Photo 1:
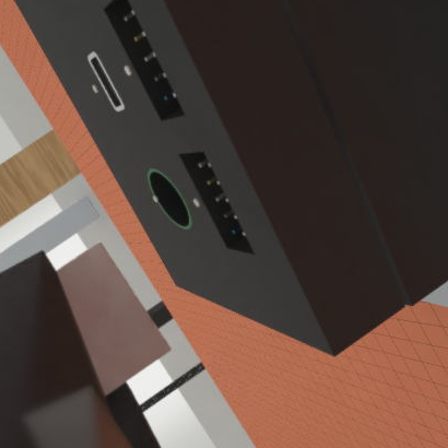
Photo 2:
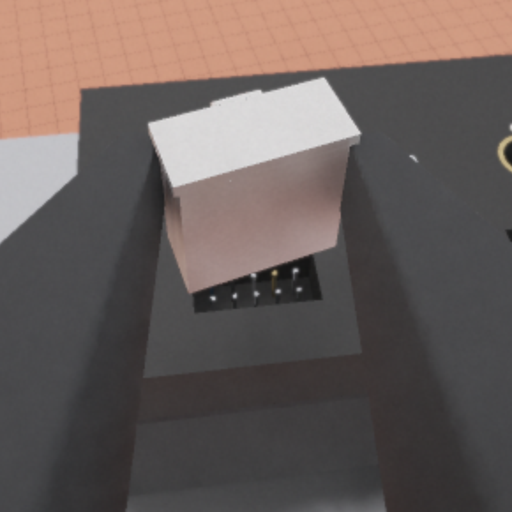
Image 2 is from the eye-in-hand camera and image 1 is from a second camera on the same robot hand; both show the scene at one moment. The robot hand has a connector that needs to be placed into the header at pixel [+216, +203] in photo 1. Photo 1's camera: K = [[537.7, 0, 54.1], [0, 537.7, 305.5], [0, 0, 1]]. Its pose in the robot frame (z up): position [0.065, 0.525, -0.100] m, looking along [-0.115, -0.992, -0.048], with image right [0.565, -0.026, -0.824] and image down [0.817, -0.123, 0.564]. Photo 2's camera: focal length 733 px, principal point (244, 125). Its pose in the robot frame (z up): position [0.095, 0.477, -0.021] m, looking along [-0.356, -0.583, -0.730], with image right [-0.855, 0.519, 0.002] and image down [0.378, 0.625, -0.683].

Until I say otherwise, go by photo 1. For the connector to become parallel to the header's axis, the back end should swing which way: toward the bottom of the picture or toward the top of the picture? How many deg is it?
Down, 0.2 degrees
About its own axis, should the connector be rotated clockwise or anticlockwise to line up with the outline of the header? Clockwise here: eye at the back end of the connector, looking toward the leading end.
Clockwise
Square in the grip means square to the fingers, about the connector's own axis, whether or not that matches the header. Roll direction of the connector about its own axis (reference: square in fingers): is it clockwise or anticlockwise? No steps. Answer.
Anticlockwise
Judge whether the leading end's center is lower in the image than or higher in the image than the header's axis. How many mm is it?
Lower, 5.5 mm
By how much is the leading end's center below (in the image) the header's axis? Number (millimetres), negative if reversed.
5.5
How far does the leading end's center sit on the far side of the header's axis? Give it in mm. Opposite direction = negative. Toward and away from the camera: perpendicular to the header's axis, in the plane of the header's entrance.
-8.4
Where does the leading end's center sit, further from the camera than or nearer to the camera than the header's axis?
Nearer
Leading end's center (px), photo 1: (130, 295)
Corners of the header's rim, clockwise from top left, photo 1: (178, 154), (203, 151), (255, 255), (227, 248)
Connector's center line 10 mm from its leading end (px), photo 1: (87, 324)
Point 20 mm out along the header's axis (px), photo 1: (139, 256)
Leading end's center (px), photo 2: (251, 242)
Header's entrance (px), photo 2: (255, 280)
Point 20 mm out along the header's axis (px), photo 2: (256, 219)
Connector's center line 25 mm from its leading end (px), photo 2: (253, 135)
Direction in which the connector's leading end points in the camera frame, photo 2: [-0.01, 0.68, 0.73]
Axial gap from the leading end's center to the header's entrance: 27.8 mm
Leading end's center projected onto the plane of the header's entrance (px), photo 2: (249, 327)
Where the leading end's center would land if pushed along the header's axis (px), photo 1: (246, 215)
